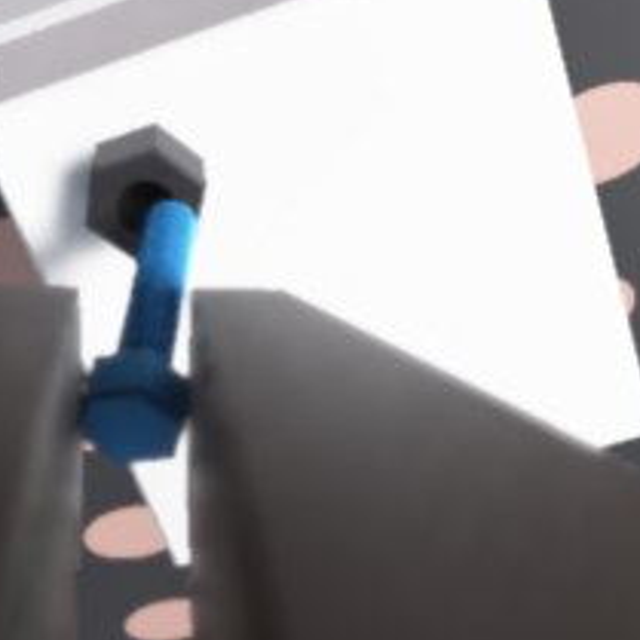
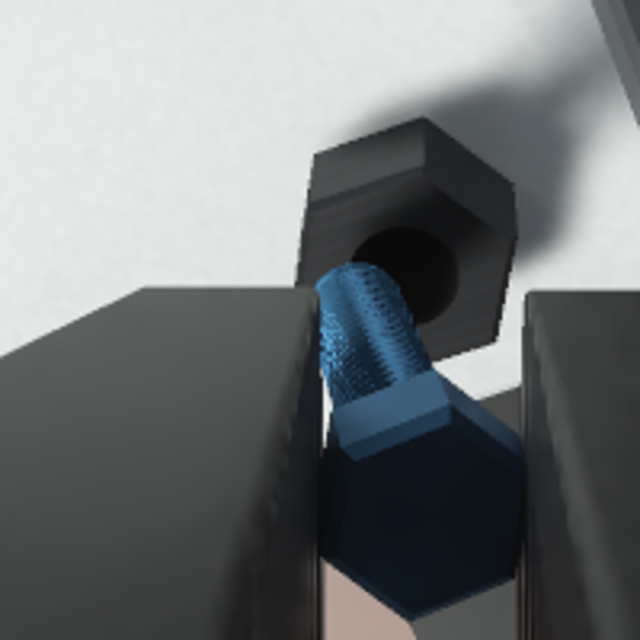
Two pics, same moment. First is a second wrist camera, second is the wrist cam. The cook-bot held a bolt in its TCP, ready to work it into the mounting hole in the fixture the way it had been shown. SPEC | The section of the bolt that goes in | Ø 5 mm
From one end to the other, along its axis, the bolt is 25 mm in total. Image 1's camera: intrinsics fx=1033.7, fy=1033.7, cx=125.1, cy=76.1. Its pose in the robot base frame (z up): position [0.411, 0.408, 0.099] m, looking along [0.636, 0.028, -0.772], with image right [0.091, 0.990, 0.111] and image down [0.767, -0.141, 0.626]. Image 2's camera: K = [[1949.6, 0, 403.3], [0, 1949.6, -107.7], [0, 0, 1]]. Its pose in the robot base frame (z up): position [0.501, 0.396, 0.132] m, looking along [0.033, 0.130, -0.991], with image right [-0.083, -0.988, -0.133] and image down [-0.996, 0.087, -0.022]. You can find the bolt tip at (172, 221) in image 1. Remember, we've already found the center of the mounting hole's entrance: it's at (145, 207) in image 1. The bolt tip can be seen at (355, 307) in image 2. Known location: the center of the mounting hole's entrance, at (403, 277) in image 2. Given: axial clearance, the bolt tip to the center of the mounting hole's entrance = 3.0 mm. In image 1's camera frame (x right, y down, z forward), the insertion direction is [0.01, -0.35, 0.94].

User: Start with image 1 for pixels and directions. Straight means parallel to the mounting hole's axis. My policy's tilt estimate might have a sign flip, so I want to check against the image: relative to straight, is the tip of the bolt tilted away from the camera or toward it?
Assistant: The tip is tilted toward the camera.

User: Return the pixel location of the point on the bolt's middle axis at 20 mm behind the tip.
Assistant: (138, 383)

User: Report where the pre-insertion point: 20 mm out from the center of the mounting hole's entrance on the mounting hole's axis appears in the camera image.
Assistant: (147, 327)

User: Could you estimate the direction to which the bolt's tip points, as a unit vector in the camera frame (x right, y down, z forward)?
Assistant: [0.17, -0.51, 0.85]

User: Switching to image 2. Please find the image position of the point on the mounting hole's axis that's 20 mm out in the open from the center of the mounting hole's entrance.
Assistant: (397, 505)

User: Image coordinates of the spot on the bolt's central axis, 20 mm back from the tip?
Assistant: (413, 469)

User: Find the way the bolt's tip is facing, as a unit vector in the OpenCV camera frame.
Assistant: [-0.14, -0.12, 0.98]

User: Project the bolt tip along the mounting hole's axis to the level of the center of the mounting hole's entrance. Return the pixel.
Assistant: (357, 279)

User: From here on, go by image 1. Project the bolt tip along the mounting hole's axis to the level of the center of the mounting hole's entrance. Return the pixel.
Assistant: (171, 207)

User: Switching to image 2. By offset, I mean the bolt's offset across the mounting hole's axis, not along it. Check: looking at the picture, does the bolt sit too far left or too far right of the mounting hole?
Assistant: Too far left

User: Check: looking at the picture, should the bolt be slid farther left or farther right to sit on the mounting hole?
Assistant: Farther right
